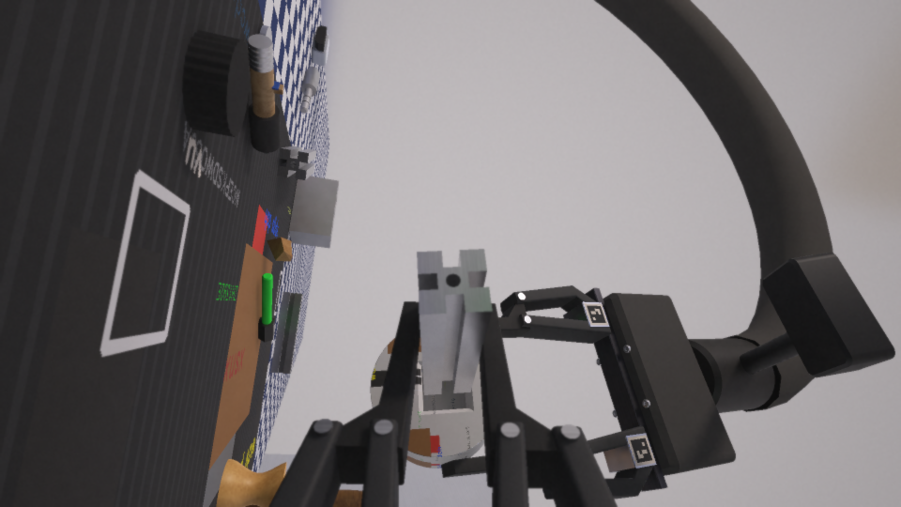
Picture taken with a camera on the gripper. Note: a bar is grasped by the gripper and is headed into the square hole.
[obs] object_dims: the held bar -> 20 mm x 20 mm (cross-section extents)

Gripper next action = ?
It's lined up and straight, so push it straight in.
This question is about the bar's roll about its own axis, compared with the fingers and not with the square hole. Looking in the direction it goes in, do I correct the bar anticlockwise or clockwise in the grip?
clockwise
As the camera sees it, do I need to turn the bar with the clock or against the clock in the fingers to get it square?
with
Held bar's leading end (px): [445, 370]
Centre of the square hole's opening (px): [444, 385]
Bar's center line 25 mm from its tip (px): [447, 351]
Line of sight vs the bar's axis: 17 degrees
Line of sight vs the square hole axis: 15 degrees
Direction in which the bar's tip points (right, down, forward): [-0.03, 0.51, 0.86]
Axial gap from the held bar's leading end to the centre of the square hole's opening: 23.4 mm
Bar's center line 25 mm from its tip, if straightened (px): [447, 351]
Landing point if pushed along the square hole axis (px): [444, 385]
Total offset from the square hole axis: 0.2 mm
